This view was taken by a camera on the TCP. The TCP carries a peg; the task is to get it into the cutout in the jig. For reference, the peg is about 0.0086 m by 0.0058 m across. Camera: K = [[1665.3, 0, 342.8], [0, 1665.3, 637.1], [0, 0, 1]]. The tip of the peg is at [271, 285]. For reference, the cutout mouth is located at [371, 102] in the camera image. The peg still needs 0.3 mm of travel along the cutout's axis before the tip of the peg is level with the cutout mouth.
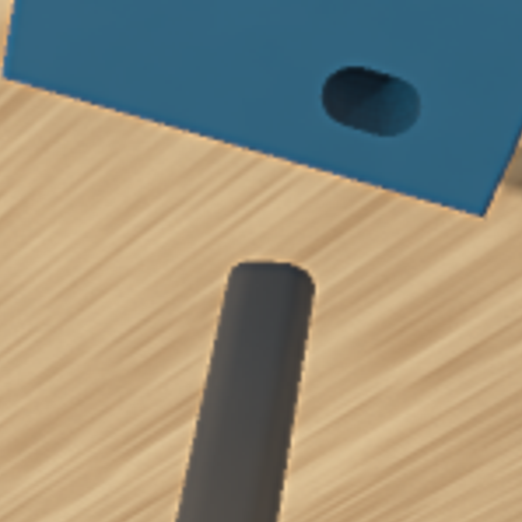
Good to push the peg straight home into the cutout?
Not yet. Tilt the peg's back end 3° to the right, pivoting on its tip. Roll it 15° clockwise, as seen from its back end. Shift the peg 8 mm to the right and 21 mm nearer to the camera. Then guide it straight in.

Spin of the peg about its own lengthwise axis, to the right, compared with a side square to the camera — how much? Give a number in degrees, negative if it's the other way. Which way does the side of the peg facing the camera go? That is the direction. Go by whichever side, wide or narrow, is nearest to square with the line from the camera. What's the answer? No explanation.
-8

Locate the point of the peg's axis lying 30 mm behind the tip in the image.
[229, 507]

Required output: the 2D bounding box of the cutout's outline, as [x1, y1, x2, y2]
[321, 66, 420, 136]

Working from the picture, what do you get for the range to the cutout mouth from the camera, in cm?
15.3 cm

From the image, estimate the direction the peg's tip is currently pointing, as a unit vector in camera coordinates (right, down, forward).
[0.09, -0.77, 0.63]

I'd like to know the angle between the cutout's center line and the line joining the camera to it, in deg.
33°

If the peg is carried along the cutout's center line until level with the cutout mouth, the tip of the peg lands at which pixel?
[271, 283]

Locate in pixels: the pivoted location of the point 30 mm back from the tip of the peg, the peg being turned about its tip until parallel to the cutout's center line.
[245, 510]
